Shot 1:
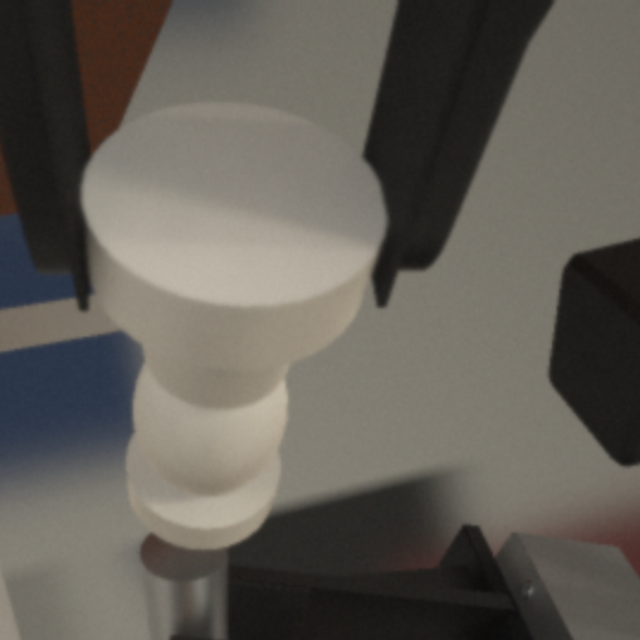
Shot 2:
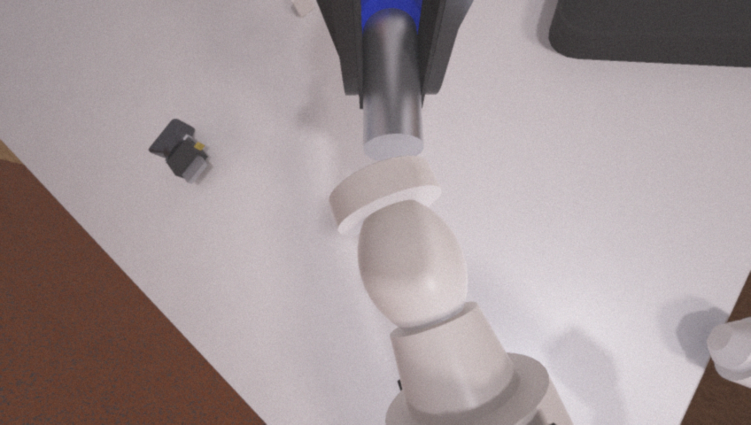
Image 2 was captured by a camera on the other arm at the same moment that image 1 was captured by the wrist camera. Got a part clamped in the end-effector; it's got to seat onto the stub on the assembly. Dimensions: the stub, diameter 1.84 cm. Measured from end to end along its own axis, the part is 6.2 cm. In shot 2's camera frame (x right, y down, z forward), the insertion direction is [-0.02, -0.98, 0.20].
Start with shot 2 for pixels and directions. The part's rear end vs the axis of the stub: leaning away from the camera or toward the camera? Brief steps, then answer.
If it were straight, the part would be seen about 72° from end-on
It's seen about 69° from end-on
Its rear end leans 72 - 69 = 3° toward the camera, so its leading end points away from the camera
Final answer: toward
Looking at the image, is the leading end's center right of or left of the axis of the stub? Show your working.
Leading end at (379, 186), stub at (393, 149)
Gap along the axis ≈ 13.1 mm
Pushed straight on, it lands at (378, 143)
Its miss has a component of 14.8 px left
Scale that way ≈ 3.37 px/mm
Offset = 14.8 / 3.37 = 4.4 mm
Final answer: left
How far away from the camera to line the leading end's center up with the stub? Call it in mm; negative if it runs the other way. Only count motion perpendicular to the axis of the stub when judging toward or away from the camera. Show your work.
Shot 2: leading end at (379, 186), stub at (393, 149)
Shot 1: leading end at (200, 485), stub at (183, 550)
Let g be the gap along the axis, d the offset away from shot 2's camera, and s the offset to the right in shot 2
s ≈ -4.4 mm
In shot 2 it looks 9.7 mm out along the axis: 0.9 g + 0.44 d + 0.01 s = 9.7
In shot 1 it looks 4.3 mm across the axis (right is positive): -1.0 d + 0.03 s = 4.3
Solving: g = 13.0 mm, d = -4.4 mm
Final answer: +4.4
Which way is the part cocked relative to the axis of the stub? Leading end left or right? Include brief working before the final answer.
Leading end at (379, 186)
50 mm back along its center line: (457, 379)
If it were straight, that would be at (383, 386)
The difference has a component of 72.1 px right
At about 4.35 px/mm, that's 72.1 / 4.35 = 16.6 mm
Its rear end leans asin(16.6 / 50) = 19° that way, so its leading end points left
Final answer: left
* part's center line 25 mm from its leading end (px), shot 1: (210, 402)
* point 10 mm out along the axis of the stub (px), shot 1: (181, 513)
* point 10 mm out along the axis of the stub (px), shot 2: (394, 180)
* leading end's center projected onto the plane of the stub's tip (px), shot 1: (202, 534)
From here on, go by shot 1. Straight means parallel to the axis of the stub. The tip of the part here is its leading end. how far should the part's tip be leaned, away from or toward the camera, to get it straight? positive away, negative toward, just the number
-19°
